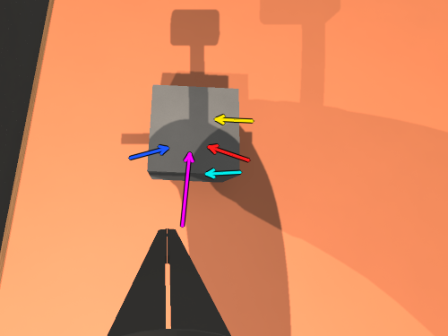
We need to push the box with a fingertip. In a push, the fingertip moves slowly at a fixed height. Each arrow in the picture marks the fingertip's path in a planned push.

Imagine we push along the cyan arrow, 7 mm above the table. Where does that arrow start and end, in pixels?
From (240, 172) to (206, 173)

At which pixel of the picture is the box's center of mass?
(190, 138)

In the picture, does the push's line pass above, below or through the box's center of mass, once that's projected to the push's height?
Below it

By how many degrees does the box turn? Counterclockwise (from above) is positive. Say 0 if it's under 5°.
-21
